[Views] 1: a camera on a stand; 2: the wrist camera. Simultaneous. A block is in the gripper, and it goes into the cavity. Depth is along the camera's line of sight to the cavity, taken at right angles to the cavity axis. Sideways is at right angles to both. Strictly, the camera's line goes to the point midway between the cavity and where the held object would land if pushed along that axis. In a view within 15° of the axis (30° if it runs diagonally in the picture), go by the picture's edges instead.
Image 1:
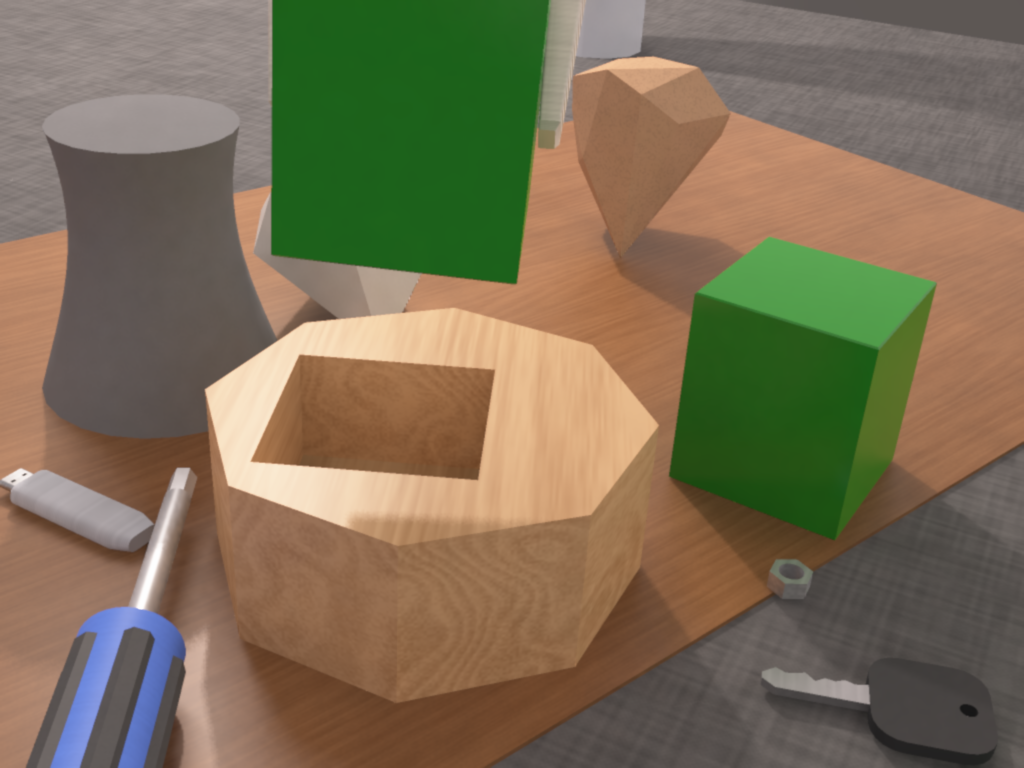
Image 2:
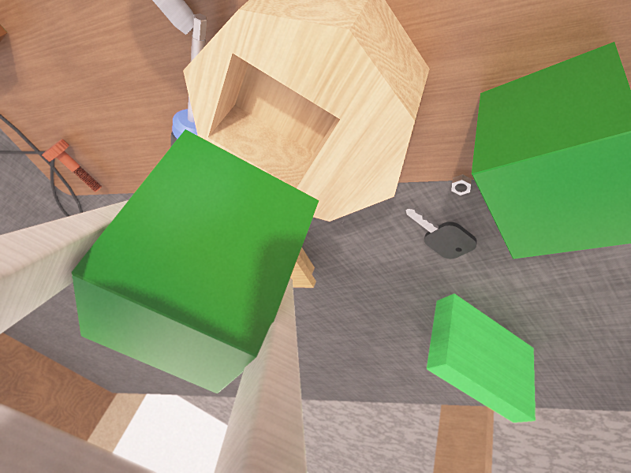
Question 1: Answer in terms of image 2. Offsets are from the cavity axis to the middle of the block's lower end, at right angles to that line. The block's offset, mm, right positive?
5.9 mm
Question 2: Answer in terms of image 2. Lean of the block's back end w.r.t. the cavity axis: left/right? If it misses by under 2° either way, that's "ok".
Right
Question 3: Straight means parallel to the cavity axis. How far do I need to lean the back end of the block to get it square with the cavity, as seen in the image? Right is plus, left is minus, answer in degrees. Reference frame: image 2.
-2.6°
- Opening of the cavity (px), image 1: [381, 412]
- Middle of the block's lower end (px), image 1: [410, 225]
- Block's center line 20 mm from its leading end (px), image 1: [416, 137]
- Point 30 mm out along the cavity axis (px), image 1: [381, 298]
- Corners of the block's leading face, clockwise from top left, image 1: [320, 175], [529, 199], [516, 285], [270, 256]
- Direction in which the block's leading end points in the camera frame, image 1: [-0.10, 0.87, 0.48]
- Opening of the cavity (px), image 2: [268, 129]
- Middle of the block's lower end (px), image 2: [236, 205]
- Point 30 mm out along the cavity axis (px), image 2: [240, 170]
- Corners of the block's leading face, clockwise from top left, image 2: [185, 128], [319, 199], [272, 262], [167, 210]
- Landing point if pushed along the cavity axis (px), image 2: [280, 134]
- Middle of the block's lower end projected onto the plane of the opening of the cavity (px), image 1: [408, 411]
